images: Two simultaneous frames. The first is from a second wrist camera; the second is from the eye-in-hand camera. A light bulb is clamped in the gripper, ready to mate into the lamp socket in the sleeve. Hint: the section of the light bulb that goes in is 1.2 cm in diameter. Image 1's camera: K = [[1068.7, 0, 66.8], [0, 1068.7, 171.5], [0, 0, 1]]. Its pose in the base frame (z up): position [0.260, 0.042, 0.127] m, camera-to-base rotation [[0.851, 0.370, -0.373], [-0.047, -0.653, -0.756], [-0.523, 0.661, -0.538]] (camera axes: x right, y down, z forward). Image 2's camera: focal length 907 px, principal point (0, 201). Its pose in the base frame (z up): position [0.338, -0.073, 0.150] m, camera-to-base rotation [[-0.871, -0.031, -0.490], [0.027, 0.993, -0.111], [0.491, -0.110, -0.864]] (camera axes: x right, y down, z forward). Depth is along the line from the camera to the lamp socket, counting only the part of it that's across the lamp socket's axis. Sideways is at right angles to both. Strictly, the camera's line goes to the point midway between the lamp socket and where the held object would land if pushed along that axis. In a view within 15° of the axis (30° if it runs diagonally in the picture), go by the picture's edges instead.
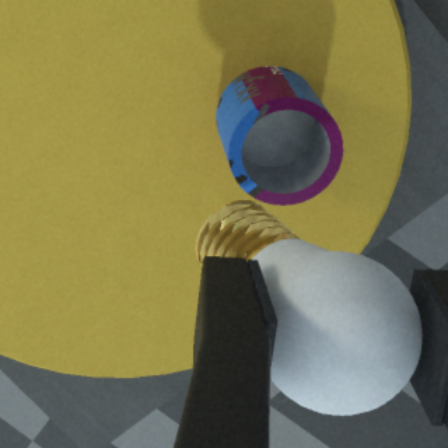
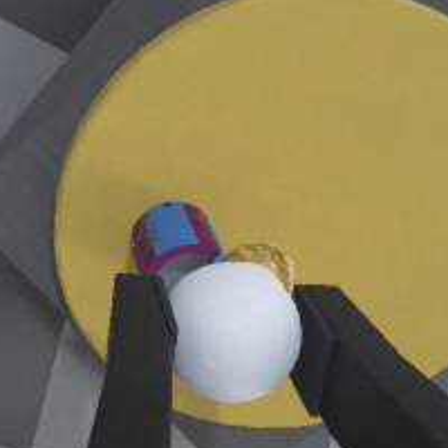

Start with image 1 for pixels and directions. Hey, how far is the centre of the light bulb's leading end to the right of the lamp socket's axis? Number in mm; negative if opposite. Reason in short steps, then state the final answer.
Leading end at (231, 236), lamp socket at (285, 152)
Gap along the axis ≈ 11.5 mm
Pushed straight in, it lands at (222, 206)
Its miss has a component of 78.4 px to the left
Scale that way ≈ 6.94 px/mm
Offset = 78.4 / 6.94 = 11.3 mm
So: -11.3

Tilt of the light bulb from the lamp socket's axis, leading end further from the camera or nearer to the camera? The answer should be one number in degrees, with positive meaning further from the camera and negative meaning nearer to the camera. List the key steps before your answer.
Leading end at (231, 236)
30 mm back along its center line: (365, 358)
If it were straight, that would be at (261, 342)
The difference has a component of 62.6 px further from the camera
At about 7.88 px/mm, that's 62.6 / 7.88 = 7.9 mm
Its rear end leans asin(7.9 / 30) = 15° that way, so its leading end points nearer to the camera
So: -15

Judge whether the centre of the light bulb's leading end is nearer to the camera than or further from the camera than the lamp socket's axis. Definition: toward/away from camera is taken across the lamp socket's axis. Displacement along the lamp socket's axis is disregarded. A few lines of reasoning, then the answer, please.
Image 1: leading end at (231, 236), lamp socket at (285, 152)
Image 2: leading end at (259, 274), lamp socket at (189, 285)
Let g be the gap along the axis, d the offset away from image 1's camera, and s the offset to the right in image 1
s ≈ -11.3 mm
In image 1 it looks 7.1 mm out along the axis: 0.35 g + 0.93 d + 0.1 s = 7.1
In image 2 it looks 1.9 mm out along the axis: 0.51 g - 0.86 d + 0.01 s = 1.9
Solving: g = 11.5 mm, d = 4.5 mm
So: Further

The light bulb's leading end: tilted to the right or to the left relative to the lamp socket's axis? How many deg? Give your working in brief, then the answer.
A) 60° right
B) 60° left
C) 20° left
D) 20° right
Leading end at (231, 236)
30 mm back along its center line: (365, 358)
If it were straight, that would be at (261, 342)
The difference has a component of 91.1 px to the right
At about 9.01 px/mm, that's 91.1 / 9.01 = 10.1 mm
Its rear end leans asin(10.1 / 30) = 20° that way, so its leading end points to the left
So: C
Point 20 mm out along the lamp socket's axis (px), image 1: (310, 201)
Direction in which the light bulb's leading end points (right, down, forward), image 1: [-0.38, -0.41, 0.83]
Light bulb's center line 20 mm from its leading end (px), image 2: (235, 319)
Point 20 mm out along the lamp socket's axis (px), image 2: (212, 347)
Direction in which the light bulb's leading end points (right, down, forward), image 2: [0.42, -0.26, 0.87]
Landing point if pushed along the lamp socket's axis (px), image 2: (242, 242)

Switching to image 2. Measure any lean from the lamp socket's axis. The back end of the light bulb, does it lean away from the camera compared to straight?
No

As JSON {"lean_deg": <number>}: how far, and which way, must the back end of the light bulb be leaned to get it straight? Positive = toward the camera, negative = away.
{"lean_deg": -17}
